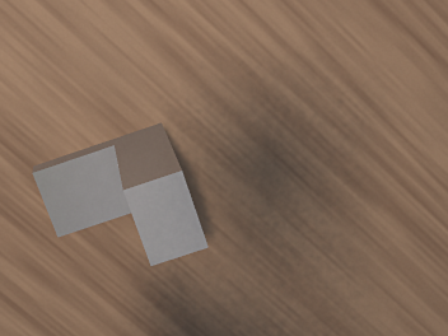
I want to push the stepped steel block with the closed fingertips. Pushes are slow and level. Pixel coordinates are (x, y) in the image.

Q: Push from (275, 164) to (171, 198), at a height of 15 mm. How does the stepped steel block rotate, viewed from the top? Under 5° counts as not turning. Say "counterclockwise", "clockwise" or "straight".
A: clockwise
